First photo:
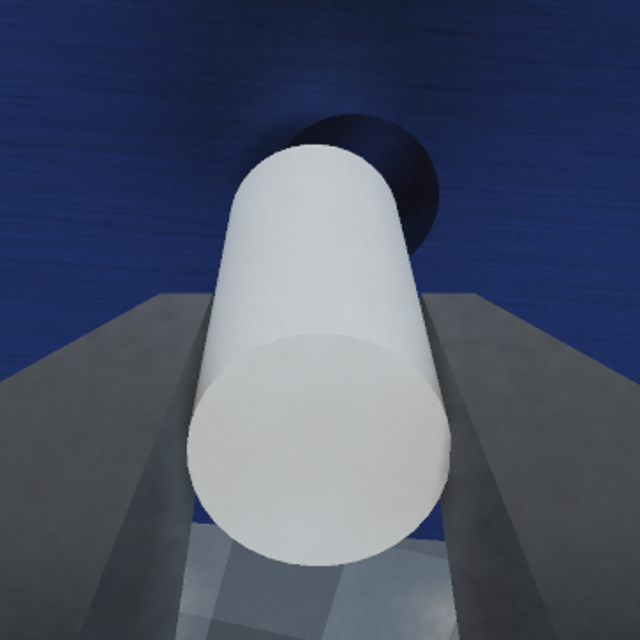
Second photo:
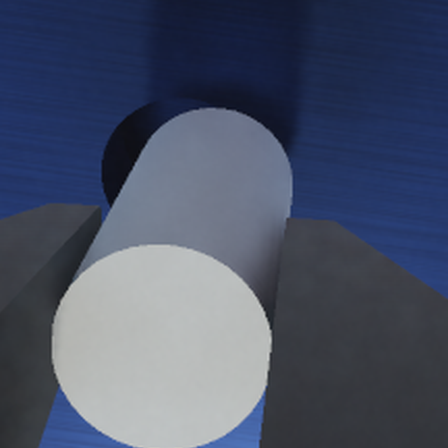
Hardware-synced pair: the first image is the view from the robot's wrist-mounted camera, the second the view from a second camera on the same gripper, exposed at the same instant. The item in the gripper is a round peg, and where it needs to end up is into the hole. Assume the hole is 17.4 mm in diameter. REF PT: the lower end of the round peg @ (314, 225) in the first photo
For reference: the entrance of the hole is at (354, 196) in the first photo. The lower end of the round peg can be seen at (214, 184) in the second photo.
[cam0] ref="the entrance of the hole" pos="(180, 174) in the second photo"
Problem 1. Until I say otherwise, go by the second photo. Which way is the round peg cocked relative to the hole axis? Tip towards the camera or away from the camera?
Away
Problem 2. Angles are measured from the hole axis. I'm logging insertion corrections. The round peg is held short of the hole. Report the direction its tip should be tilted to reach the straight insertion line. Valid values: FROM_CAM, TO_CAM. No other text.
TO_CAM
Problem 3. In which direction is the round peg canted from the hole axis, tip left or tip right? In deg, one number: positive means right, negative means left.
1
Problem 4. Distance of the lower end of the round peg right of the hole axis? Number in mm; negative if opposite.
4
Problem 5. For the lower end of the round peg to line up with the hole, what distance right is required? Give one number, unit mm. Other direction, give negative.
-4
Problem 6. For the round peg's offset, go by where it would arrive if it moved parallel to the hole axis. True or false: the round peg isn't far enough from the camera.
True
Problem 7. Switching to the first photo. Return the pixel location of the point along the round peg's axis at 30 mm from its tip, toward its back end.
(317, 380)
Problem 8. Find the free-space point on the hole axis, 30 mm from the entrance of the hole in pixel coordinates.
(367, 318)
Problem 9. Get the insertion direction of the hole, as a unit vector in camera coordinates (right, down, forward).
[0.00, -0.24, 0.97]
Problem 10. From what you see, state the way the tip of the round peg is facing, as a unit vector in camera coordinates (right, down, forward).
[-0.01, -0.27, 0.96]
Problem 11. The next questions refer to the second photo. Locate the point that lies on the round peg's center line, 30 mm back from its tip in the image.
(177, 300)
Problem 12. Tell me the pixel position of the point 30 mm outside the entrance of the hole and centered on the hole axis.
(140, 294)
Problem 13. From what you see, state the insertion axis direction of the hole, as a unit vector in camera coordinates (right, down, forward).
[0.02, -0.25, 0.97]
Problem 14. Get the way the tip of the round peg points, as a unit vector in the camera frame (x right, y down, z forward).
[0.03, -0.21, 0.98]
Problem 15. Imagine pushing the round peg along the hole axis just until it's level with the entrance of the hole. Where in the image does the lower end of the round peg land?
(218, 167)
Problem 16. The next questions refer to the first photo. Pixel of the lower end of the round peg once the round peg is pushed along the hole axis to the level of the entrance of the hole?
(314, 207)
